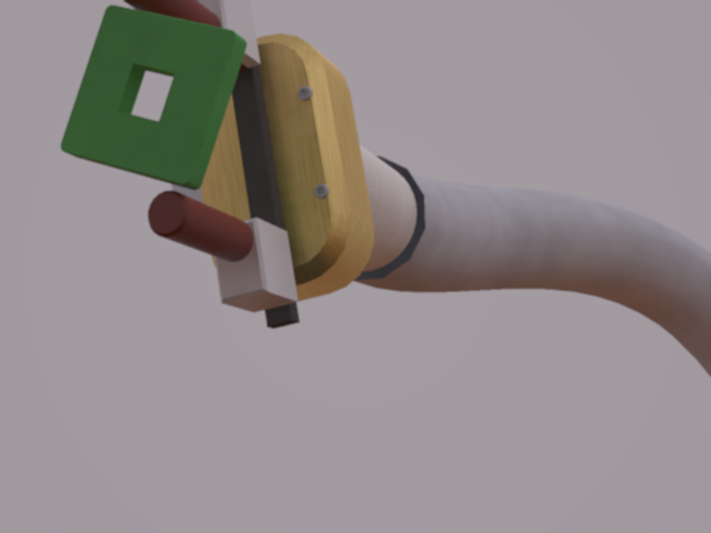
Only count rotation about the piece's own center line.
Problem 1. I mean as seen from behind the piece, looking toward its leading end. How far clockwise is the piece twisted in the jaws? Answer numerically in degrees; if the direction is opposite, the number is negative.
-28.8
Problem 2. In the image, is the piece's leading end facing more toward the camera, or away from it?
Toward
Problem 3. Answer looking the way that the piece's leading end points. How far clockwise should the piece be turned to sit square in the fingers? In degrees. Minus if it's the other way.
+28.8
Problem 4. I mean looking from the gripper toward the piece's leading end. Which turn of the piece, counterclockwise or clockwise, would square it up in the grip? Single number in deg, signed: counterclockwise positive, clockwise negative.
-28.8
